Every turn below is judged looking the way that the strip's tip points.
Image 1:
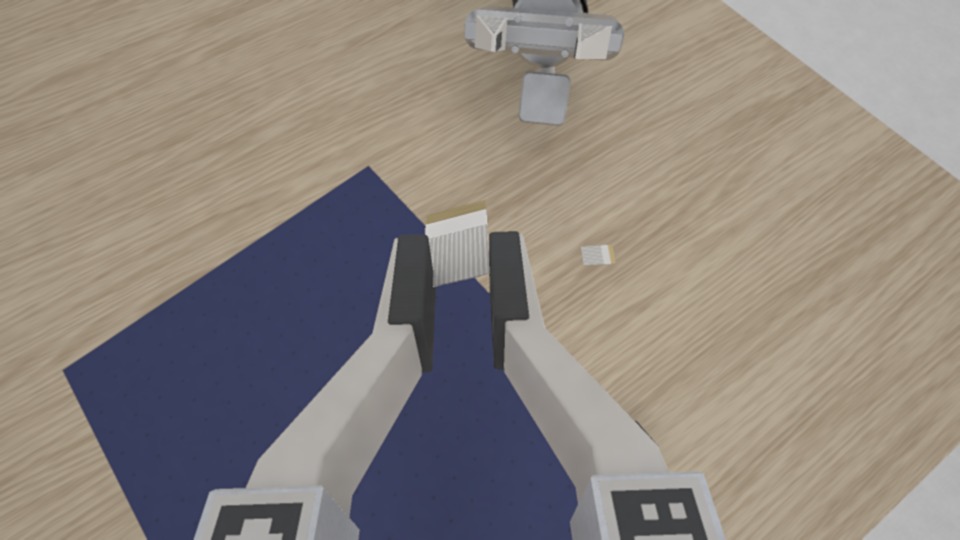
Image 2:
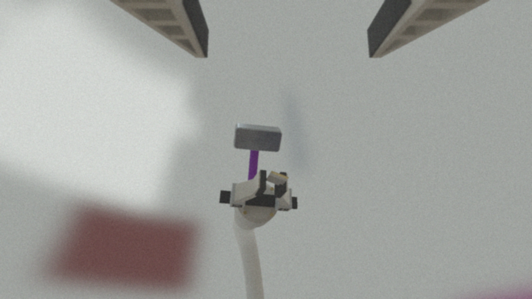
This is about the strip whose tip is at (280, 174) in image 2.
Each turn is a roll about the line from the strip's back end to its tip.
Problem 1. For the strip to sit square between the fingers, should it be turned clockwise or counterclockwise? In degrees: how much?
16° clockwise
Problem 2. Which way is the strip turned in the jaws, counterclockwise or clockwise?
counterclockwise
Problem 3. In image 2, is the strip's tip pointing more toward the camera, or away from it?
toward
